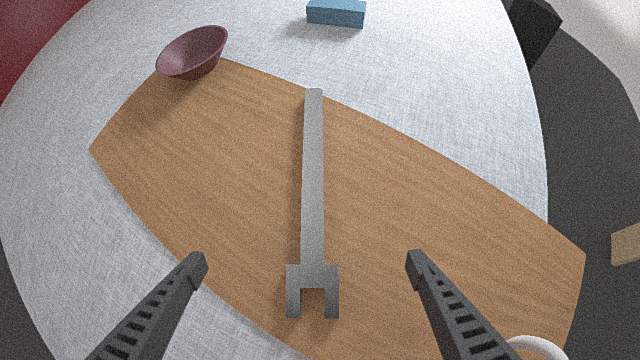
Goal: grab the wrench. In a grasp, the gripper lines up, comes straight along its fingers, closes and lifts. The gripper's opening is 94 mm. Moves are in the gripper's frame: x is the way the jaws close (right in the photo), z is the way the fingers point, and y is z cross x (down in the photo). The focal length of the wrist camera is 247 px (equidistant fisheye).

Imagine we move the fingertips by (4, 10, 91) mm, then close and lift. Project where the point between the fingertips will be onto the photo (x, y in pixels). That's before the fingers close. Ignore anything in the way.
(315, 196)

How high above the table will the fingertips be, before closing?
10 mm

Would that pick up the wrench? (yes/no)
yes

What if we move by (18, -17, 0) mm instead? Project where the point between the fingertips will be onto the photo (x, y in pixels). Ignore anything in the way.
(343, 230)

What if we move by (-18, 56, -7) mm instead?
(278, 340)

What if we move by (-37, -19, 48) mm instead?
(245, 184)

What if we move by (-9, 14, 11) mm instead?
(289, 269)
